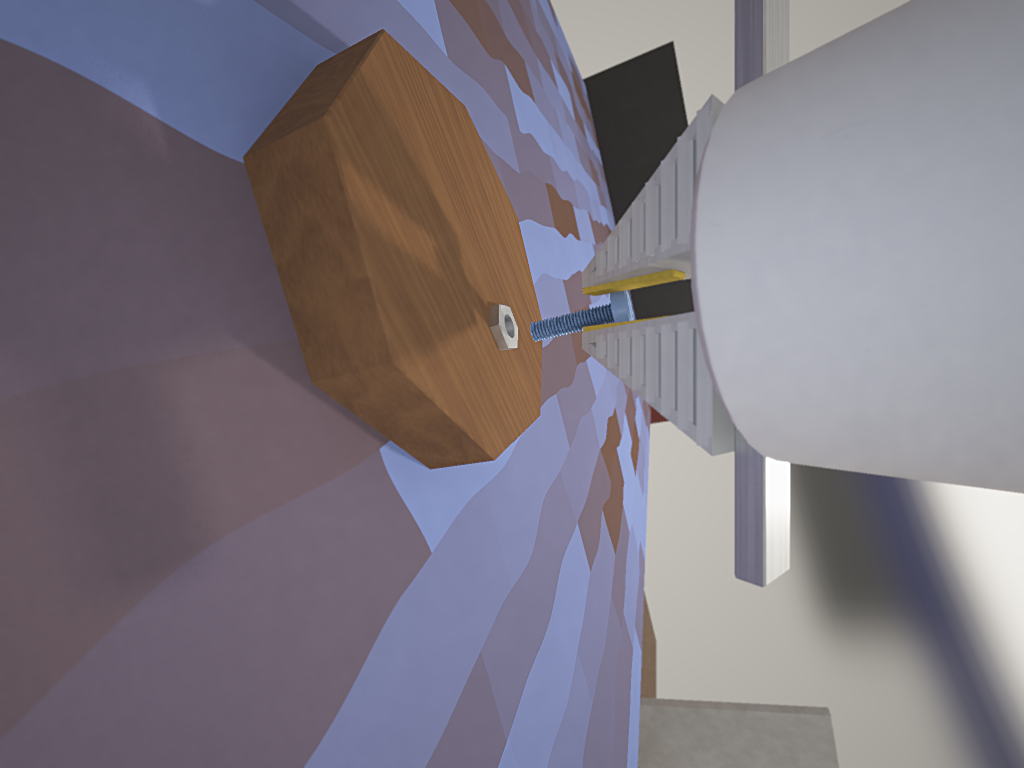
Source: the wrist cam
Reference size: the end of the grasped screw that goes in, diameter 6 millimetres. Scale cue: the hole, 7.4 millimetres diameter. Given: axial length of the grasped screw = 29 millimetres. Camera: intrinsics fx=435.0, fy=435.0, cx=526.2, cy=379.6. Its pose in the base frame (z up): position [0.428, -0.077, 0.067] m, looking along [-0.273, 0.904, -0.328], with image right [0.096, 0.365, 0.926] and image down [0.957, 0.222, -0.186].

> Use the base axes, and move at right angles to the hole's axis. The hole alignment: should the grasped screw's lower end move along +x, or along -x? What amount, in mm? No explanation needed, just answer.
2.6 mm -x
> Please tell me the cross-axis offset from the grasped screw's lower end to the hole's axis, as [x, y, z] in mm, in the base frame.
[-2.6, -2.4, 0.0]
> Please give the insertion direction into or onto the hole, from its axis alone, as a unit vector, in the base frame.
[0.00, 0.00, -1.00]
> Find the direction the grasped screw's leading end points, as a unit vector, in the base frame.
[0.00, 0.00, -1.00]
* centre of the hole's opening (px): (509,326)
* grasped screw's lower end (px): (533,332)
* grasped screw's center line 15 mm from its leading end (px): (582,320)
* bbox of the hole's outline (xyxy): [504, 313, 514, 338]
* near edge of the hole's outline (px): (505,326)
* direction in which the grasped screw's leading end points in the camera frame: [-0.93, 0.19, 0.33]
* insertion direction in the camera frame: [-0.93, 0.19, 0.33]
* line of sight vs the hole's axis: 70°
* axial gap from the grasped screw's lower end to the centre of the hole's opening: 6.4 mm
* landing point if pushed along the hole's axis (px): (513,336)
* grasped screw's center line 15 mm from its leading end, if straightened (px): (582,320)
